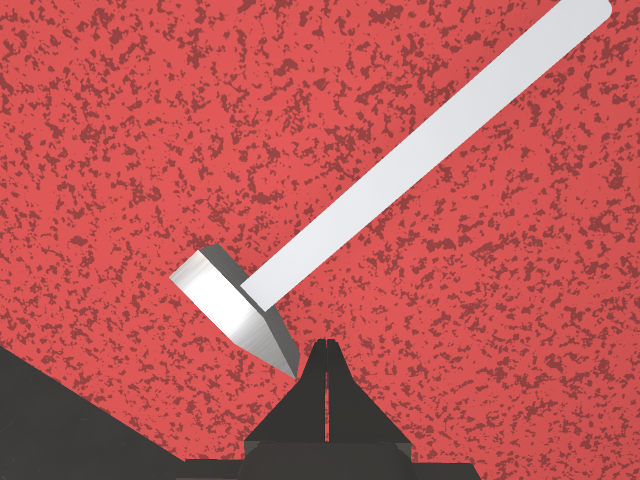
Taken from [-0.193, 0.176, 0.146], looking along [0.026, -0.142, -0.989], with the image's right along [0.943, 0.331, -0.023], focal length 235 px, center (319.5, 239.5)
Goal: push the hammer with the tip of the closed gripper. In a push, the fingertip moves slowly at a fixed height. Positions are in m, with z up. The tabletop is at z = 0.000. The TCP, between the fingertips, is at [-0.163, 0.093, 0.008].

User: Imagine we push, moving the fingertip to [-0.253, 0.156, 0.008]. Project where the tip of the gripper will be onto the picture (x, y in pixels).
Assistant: [218, 205]

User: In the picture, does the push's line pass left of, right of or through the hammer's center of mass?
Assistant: Right of it

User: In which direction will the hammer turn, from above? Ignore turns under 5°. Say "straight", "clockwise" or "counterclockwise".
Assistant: counterclockwise

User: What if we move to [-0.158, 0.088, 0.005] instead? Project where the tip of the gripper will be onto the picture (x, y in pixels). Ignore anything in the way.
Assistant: [331, 352]

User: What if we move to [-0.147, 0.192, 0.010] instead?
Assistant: [410, 206]

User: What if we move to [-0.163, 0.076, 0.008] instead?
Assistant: [317, 369]

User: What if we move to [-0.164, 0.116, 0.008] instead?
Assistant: [337, 313]

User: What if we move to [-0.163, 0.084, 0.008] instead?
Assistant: [321, 359]
